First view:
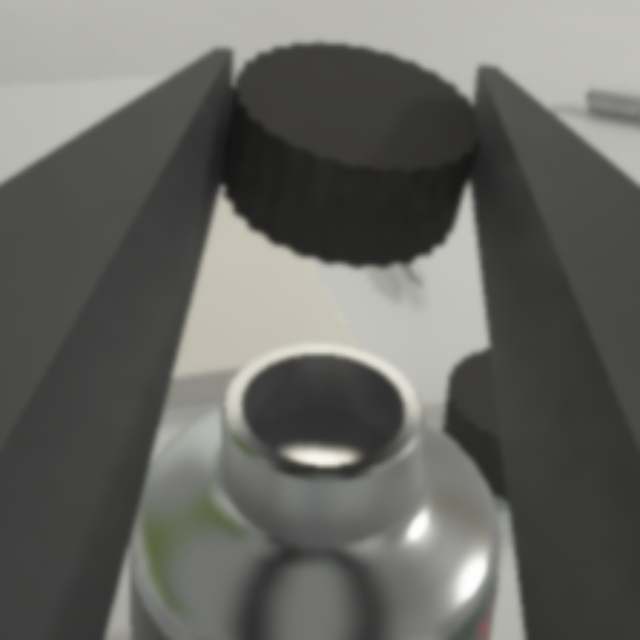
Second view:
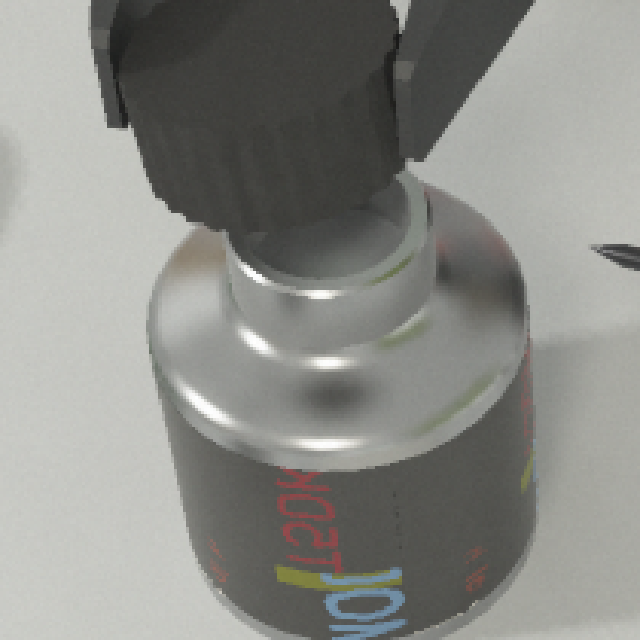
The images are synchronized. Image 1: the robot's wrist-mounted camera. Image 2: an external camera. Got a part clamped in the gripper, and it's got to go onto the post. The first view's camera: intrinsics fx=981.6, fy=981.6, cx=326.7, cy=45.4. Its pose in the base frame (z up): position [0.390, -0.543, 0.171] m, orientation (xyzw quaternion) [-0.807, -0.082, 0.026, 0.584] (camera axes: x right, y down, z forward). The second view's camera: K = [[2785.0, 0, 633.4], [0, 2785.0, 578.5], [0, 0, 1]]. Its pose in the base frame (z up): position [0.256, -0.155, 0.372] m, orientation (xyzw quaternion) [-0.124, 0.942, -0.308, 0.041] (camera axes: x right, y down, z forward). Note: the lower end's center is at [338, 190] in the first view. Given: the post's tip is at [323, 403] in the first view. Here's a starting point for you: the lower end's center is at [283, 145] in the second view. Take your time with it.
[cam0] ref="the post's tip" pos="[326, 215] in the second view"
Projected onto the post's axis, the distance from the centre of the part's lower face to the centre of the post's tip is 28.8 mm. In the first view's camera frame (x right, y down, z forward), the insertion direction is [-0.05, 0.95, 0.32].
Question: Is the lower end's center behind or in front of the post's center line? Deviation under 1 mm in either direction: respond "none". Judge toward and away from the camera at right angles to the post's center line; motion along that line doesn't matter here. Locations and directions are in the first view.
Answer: Behind
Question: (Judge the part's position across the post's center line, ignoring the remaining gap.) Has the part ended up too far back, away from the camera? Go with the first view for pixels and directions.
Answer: Yes
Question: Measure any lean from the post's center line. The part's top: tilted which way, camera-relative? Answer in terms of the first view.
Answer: Toward the camera.
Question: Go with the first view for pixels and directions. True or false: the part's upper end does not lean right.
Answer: false
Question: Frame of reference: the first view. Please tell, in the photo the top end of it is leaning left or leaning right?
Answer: right
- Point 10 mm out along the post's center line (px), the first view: [326, 347]
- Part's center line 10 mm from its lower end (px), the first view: [351, 137]
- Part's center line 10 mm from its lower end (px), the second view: [268, 85]
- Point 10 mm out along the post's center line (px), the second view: [320, 167]
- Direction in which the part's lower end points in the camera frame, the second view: [0.12, 0.69, 0.71]
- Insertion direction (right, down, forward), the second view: [0.00, 0.59, 0.81]
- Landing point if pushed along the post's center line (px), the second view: [303, 288]
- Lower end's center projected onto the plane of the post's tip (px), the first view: [329, 346]
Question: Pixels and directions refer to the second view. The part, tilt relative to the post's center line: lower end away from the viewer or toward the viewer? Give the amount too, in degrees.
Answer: Toward, 9°
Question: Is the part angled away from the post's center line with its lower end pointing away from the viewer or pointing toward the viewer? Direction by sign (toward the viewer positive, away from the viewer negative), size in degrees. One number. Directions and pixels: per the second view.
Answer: 9
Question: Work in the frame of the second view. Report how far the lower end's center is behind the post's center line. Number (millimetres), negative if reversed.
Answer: -13.8
